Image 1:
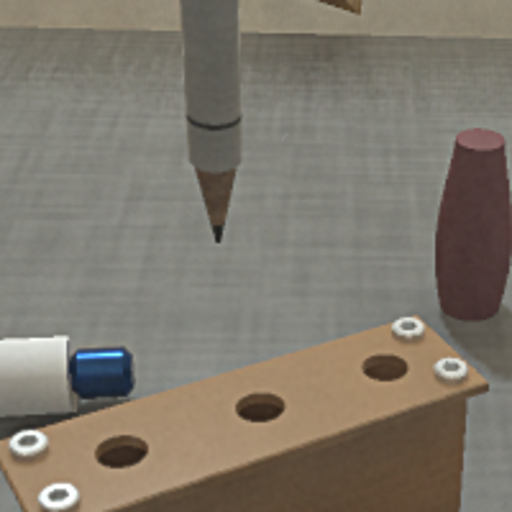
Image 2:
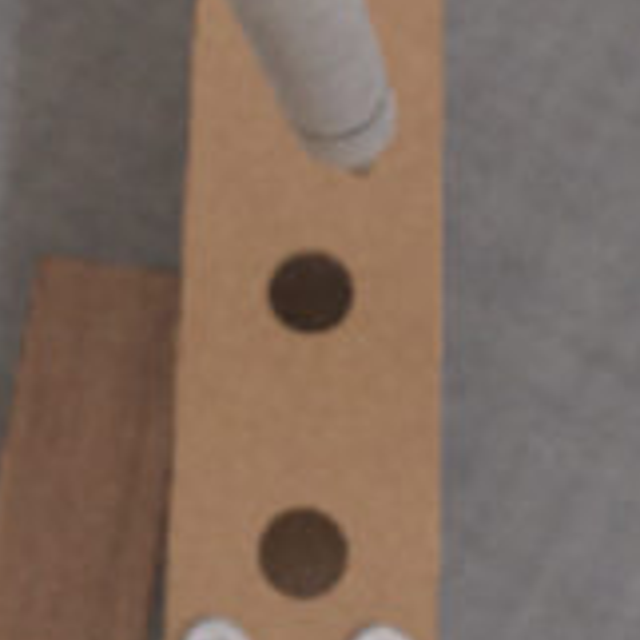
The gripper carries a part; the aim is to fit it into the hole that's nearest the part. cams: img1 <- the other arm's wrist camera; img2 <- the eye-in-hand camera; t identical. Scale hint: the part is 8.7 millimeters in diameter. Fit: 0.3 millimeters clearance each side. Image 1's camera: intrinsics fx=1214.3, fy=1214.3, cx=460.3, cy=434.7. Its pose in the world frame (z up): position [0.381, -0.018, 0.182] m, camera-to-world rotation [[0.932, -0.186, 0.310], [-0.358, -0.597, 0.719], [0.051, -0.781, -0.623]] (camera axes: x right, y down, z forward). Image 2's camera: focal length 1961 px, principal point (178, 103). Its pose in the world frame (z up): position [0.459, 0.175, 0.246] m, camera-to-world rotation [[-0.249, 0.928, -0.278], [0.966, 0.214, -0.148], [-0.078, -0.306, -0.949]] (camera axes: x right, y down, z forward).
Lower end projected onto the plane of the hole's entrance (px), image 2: (361, 260)
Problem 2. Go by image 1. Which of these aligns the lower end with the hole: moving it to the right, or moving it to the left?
Right
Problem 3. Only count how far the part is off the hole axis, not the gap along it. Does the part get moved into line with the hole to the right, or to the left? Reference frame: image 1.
right
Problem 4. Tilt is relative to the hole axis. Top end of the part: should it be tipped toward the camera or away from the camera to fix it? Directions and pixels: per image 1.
away
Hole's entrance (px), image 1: (260, 407)
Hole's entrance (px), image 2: (310, 291)
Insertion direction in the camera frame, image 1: [-0.05, 0.78, 0.62]
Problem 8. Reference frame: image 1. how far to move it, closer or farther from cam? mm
closer, 3.5 mm
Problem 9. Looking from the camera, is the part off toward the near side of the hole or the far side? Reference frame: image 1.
Far side
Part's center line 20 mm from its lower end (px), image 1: (214, 139)
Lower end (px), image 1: (218, 241)
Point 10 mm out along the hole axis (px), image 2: (309, 269)
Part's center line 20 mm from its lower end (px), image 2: (337, 103)
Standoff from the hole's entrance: 33.7 mm
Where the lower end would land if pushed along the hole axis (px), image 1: (231, 398)
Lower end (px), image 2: (364, 173)
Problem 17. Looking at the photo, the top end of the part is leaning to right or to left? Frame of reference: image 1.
right
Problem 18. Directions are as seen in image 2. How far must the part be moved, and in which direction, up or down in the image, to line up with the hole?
3.3 mm down
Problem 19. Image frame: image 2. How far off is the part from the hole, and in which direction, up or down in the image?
3.3 mm up
